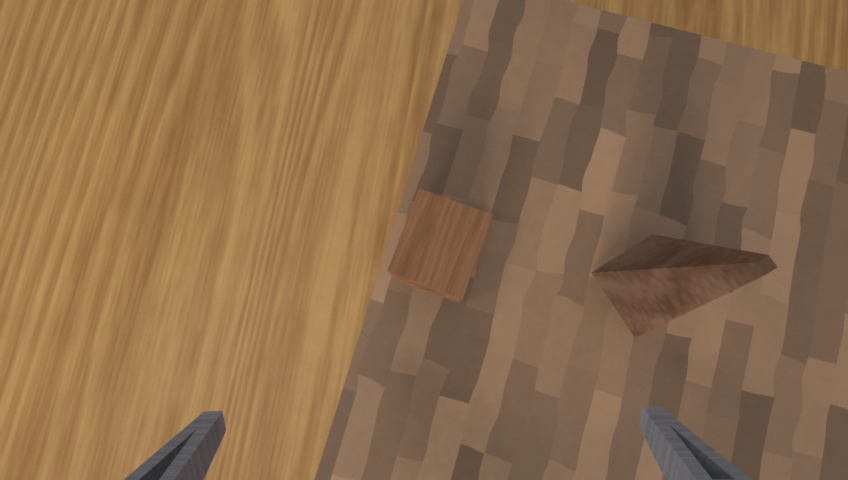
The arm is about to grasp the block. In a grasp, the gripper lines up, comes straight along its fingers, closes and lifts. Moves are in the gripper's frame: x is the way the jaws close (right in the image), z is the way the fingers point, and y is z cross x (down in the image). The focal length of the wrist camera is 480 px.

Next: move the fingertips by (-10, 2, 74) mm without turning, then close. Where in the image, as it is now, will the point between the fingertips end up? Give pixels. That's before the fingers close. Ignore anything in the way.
(404, 288)

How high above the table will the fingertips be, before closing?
20 mm

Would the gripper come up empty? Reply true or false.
true
